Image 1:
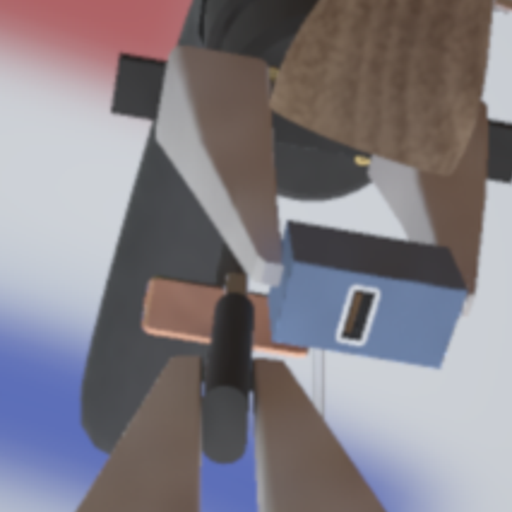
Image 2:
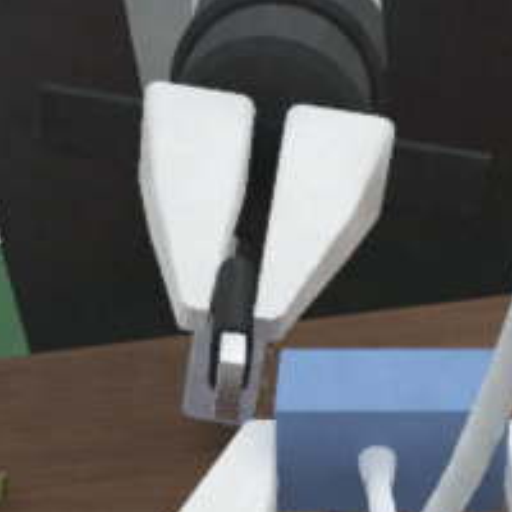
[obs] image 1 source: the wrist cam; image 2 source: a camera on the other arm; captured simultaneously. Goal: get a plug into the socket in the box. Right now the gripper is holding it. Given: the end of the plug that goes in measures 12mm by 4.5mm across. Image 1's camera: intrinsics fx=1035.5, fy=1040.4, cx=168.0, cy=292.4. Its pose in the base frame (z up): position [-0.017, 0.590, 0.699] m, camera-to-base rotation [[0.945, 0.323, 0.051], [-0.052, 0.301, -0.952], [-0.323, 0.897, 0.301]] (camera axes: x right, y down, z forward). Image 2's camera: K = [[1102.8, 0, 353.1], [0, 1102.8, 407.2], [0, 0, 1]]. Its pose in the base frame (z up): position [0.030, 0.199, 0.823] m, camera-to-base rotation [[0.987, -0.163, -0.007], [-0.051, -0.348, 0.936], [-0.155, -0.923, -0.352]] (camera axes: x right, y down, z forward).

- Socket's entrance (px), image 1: x=357, y=315
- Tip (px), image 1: x=236, y=299
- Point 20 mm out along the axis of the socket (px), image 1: x=370, y=368
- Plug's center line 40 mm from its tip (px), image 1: x=226, y=402
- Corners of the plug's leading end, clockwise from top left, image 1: x=226, y=272, x=249, y=273, x=246, y=326, x=224, y=324
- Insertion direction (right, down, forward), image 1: [0.04, -0.49, 0.87]
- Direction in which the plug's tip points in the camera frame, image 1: [0.10, -0.43, 0.90]
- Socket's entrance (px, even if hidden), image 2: x=375, y=397
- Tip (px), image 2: x=229, y=391
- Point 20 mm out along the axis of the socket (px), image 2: x=373, y=343
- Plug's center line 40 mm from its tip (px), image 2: x=233, y=302
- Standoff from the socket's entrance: 3.4 mm
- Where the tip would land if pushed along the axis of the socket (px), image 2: x=227, y=401
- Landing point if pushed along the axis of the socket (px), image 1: x=236, y=291
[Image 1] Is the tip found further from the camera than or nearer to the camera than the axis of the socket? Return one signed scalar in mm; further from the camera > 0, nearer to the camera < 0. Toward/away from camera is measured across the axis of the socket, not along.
-9.9
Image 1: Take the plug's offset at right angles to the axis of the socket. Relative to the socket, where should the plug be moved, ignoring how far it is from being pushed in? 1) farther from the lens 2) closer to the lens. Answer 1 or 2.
1
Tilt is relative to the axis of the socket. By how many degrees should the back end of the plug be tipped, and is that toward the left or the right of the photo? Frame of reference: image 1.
3°, toward the right.
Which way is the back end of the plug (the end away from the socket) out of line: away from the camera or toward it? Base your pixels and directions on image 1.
Toward it
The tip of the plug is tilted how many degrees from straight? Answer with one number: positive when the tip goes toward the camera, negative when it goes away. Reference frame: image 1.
-4°
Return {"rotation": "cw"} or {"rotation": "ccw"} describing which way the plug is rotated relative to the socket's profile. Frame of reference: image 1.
{"rotation": "ccw"}
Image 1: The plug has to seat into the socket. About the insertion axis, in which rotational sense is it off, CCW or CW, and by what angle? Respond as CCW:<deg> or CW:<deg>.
CCW:9
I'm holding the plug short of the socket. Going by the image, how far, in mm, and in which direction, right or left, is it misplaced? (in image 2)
26.1 mm, left
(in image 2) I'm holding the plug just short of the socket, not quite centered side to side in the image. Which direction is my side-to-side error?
Leftward.
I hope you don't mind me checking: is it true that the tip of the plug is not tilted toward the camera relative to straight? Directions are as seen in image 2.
No
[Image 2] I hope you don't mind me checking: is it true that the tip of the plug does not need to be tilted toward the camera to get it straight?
Yes
